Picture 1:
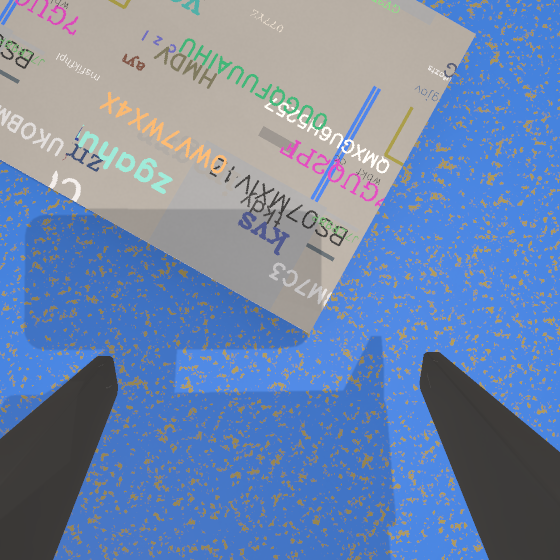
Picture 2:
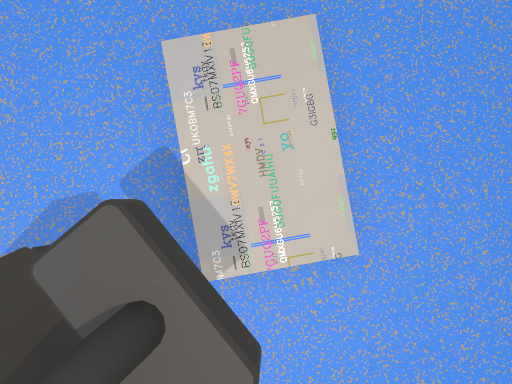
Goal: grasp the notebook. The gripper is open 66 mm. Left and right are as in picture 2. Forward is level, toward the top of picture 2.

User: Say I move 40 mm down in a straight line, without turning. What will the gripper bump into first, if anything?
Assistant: The table
